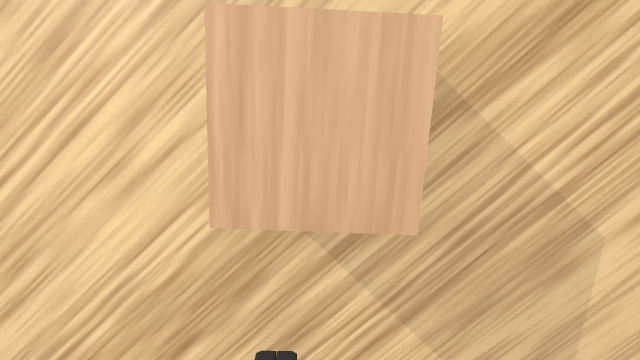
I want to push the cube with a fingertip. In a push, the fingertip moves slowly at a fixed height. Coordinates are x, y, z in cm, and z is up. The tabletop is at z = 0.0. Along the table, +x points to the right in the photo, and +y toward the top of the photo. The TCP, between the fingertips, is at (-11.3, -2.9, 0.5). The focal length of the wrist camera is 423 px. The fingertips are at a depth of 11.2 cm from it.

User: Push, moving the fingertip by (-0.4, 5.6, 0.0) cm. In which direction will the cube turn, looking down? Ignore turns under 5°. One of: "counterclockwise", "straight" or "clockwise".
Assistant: clockwise
